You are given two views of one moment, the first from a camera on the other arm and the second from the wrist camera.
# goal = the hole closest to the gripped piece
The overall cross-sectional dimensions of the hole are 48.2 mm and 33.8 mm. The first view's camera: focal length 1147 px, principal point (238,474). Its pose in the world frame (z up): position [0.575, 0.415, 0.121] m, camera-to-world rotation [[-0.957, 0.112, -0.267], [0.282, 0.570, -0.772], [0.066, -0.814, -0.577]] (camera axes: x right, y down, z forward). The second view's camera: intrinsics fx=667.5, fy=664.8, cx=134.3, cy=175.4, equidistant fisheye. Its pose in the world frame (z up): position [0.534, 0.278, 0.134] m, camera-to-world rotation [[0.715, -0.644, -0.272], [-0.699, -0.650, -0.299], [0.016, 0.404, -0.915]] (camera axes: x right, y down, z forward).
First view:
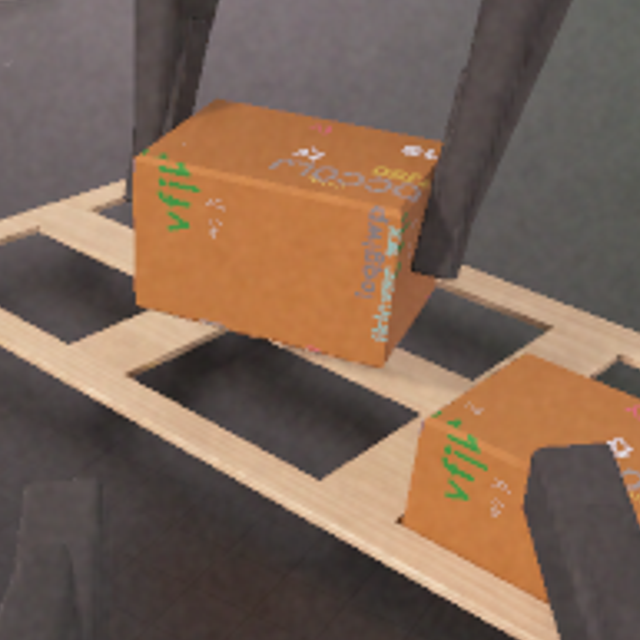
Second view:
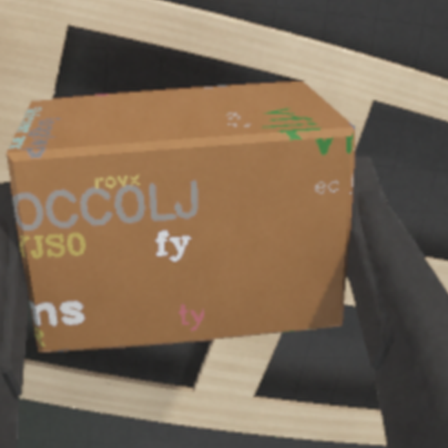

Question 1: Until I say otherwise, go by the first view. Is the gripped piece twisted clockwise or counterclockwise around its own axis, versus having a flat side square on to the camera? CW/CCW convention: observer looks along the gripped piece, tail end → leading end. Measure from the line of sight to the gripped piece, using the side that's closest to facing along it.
clockwise
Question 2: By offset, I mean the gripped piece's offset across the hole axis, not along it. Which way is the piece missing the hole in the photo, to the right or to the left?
It's missing it to the right.
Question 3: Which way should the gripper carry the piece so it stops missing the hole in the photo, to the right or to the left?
It should carry it to the left.
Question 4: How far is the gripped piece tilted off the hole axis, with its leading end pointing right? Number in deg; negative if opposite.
1.6
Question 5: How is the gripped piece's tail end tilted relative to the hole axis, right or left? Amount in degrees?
1.6° left
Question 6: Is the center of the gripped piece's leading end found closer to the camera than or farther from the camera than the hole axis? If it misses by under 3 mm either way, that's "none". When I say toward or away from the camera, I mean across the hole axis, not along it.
none
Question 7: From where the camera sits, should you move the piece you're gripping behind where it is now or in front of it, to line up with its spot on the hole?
In front
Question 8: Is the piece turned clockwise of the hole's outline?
No.
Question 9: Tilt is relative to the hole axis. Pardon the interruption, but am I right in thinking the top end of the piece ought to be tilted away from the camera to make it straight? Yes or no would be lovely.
Yes
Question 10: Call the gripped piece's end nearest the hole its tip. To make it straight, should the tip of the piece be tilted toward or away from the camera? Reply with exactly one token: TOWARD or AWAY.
TOWARD
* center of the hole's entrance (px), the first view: (275,391)
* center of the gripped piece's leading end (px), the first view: (288,299)
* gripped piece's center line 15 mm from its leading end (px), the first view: (293,223)
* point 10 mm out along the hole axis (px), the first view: (279,345)
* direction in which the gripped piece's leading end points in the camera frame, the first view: [-0.04, 0.79, 0.61]
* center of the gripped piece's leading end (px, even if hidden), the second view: (173,176)
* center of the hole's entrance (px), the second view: (168,131)
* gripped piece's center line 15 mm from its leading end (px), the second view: (181,211)
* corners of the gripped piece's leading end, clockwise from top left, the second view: (37,104), (297,85), (295,240), (58,260)
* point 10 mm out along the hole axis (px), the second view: (171,149)
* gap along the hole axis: 19 mm
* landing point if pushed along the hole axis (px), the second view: (167,138)
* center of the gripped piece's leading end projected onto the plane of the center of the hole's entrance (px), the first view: (279,388)
